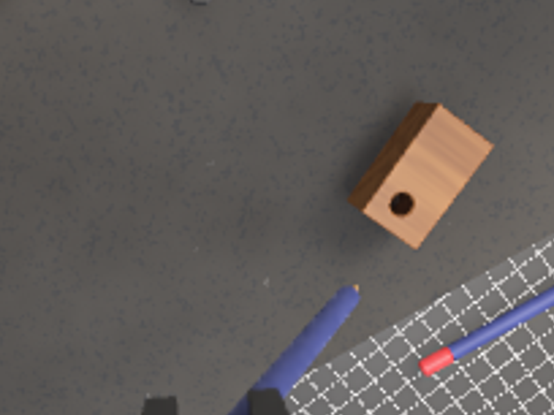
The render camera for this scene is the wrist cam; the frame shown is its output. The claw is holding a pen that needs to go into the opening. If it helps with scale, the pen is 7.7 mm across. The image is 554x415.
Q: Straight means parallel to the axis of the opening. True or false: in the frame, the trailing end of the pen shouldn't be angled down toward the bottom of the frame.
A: True
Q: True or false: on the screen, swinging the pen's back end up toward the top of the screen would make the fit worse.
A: False
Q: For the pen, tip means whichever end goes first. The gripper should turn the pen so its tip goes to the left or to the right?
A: So the tip goes to the left.
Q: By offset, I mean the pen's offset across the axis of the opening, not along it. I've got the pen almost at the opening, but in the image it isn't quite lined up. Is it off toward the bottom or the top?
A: bottom
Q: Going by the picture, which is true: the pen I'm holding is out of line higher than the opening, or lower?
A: lower
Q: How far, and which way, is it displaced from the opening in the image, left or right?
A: 23.6 mm left
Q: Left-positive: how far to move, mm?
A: -23.6 mm
